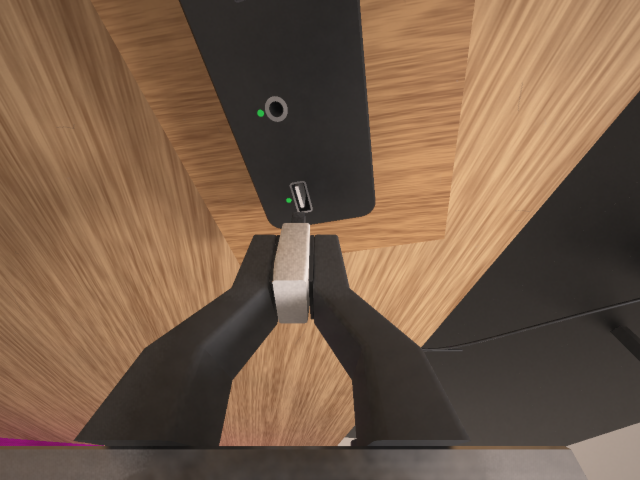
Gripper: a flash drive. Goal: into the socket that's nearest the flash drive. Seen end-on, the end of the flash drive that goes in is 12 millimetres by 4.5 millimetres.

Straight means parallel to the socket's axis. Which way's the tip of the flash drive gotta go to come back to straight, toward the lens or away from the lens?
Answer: Toward
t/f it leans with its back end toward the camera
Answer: true
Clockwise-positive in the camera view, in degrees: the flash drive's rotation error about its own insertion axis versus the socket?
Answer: 12°
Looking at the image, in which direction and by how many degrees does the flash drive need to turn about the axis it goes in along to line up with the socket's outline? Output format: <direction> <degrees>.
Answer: counterclockwise 12
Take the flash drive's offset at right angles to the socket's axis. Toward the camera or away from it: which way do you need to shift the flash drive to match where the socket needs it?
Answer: Toward
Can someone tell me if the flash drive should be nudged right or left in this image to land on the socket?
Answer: It should be nudged left.
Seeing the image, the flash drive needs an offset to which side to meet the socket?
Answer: The left
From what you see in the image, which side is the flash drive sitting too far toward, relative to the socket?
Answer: The right
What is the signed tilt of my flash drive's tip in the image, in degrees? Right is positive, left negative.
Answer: -2°
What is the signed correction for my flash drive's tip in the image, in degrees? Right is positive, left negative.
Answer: 2°
